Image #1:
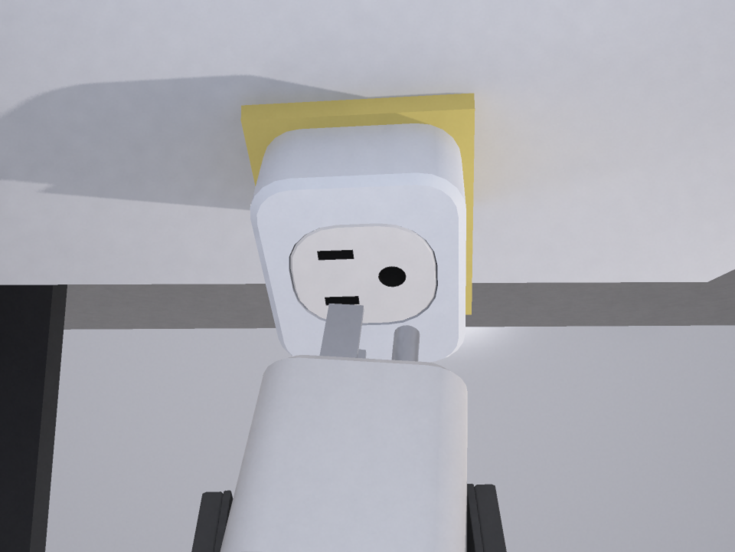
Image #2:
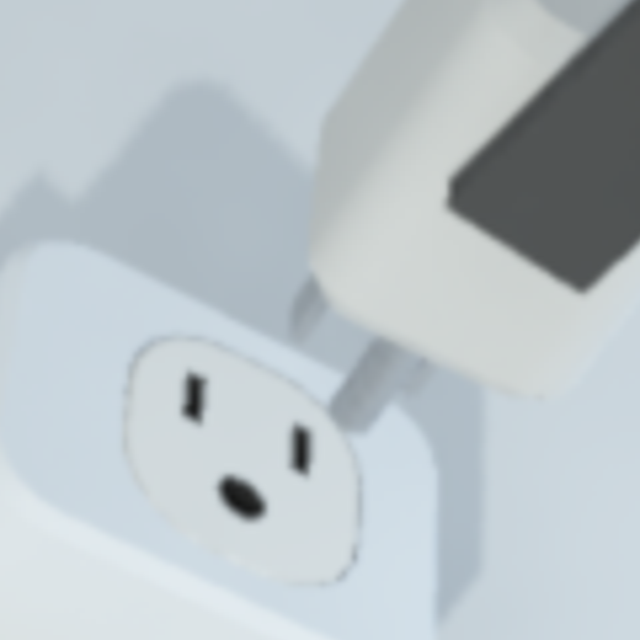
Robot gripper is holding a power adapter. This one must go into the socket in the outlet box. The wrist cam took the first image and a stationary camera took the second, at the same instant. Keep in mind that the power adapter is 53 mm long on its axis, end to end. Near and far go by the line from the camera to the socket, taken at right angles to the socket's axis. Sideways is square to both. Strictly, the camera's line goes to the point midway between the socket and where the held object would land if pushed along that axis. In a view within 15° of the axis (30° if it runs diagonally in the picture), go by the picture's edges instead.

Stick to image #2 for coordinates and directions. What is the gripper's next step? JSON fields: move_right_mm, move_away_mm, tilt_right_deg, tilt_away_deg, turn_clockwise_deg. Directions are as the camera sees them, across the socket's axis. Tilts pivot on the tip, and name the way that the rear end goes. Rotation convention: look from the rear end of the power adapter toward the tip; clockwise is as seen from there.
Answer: {"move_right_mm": -3.0, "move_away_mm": 2.2, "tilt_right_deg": 4, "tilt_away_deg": -2, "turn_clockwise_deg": -3}
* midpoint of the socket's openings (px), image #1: (363, 277)
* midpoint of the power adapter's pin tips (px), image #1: (375, 330)
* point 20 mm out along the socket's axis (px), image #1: (358, 350)
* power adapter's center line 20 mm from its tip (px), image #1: (364, 420)
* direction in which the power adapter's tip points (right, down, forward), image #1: [0.10, -0.71, 0.70]
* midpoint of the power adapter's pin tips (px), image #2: (349, 383)
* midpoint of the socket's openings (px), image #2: (245, 458)
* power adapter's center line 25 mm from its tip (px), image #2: (480, 202)
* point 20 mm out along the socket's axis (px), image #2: (352, 333)
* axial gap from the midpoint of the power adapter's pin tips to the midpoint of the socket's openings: 0.017 m
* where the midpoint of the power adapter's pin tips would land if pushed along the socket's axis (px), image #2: (258, 487)
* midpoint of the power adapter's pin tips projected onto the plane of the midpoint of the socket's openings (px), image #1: (378, 270)
